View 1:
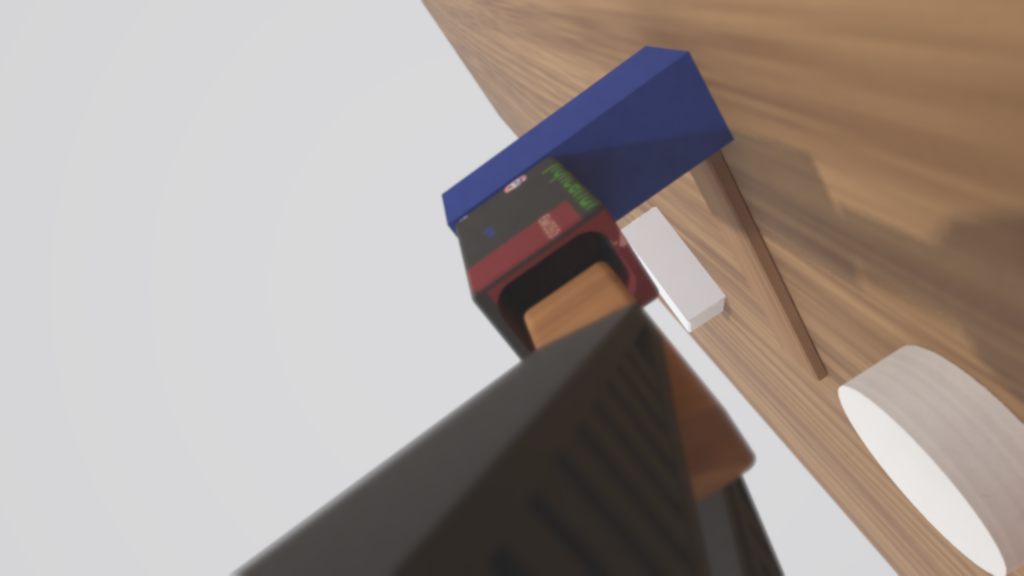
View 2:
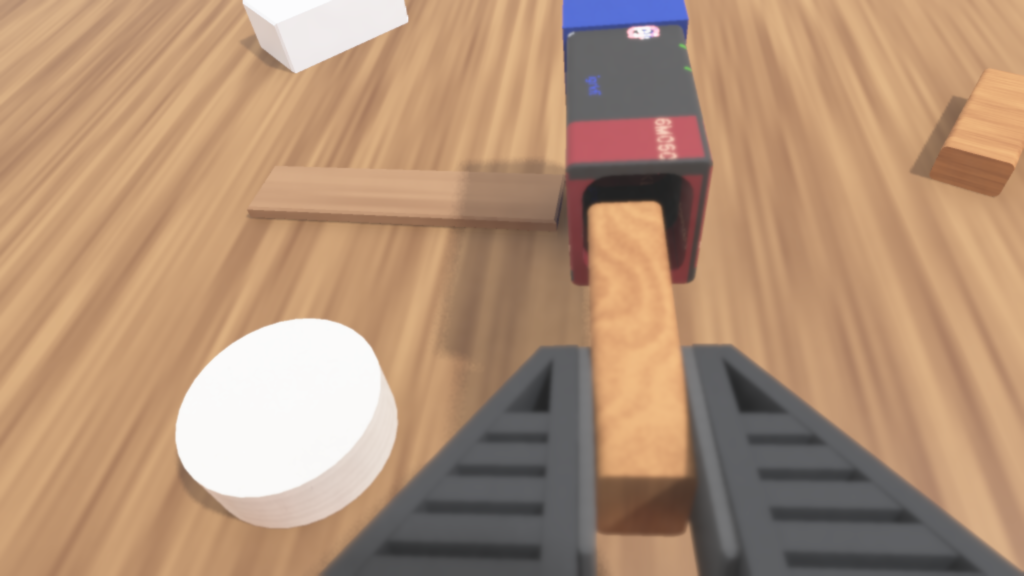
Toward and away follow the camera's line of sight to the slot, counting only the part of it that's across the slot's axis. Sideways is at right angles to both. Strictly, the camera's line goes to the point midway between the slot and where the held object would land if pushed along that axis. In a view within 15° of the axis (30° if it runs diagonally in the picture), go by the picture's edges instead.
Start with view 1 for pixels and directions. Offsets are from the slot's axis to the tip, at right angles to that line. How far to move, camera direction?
1.8 mm toward the camera.
